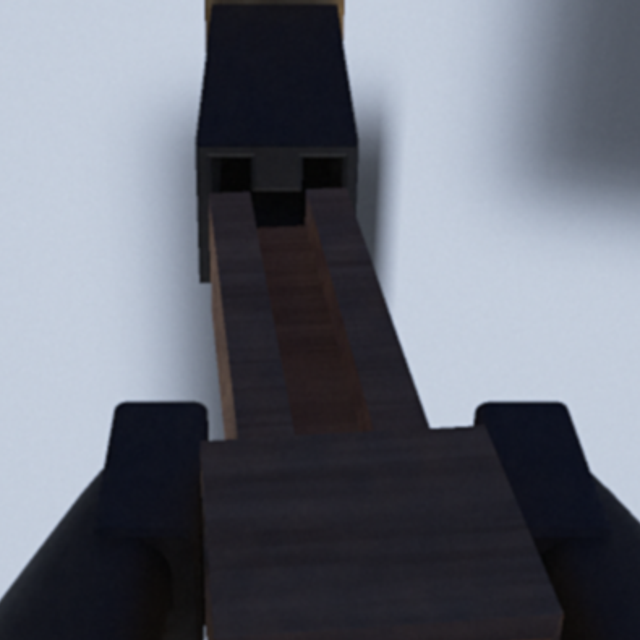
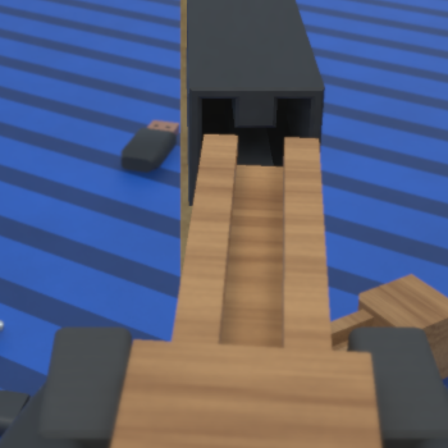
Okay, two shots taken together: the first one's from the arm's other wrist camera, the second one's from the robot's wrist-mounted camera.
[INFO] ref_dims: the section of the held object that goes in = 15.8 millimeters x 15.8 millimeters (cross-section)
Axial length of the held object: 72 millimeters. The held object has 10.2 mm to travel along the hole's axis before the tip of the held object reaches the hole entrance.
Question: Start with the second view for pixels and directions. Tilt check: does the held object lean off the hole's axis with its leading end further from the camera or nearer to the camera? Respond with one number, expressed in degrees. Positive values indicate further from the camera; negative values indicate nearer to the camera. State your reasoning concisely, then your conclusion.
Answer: Leading end at x=259, y=186
50 mm back along its center line: x=247, y=431
If it were straight, that would be at x=294, y=421
The difference has a component of 5.6 px further from the camera
At about 7.82 px/mm, that's 5.6 / 7.82 = 0.7 mm
Its back end leans asin(0.7 / 50) = 1° that way, so its leading end points nearer to the camera
Final answer: -1

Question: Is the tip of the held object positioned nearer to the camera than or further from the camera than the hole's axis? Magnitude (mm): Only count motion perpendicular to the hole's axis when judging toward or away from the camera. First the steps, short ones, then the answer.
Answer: The second view: leading end at x=259, y=186, hole at x=254, y=149
The first view: leading end at x=277, y=251, hole at x=276, y=217
Let g be the gap along the axis, d the offset away from the second view's camera, and s the offset to the right in the second view
s ≈ -0.2 mm
In the second view it looks 5.2 mm out along the axis: 0.44 g + 0.9 d = 5.2
In the first view it looks 4.1 mm out along the axis: 0.47 g - 0.87 d + 0.13 s = 4.1
Solving: g = 10.2 mm, d = 0.8 mm
Final answer: Further, 0.8 mm

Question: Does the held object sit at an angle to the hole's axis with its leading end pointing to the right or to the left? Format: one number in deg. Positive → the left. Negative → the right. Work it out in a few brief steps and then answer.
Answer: Leading end at x=259, y=186
50 mm back along its center line: x=247, y=431
If it were straight, that would be at x=294, y=421
The difference has a component of 48.4 px to the left
At about 10.11 px/mm, that's 48.4 / 10.11 = 4.8 mm
Its back end leans asin(4.8 / 50) = 6° that way, so its leading end points to the right
Final answer: -6

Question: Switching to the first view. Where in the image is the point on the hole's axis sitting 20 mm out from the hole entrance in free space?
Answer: x=278, y=302

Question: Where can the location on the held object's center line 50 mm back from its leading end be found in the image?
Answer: x=339, y=540

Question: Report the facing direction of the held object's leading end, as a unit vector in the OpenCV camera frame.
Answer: [-0.09, -0.46, 0.88]

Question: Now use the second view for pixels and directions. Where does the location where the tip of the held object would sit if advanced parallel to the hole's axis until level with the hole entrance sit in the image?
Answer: x=254, y=154

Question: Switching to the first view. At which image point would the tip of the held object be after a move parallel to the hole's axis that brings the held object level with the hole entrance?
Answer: x=277, y=211
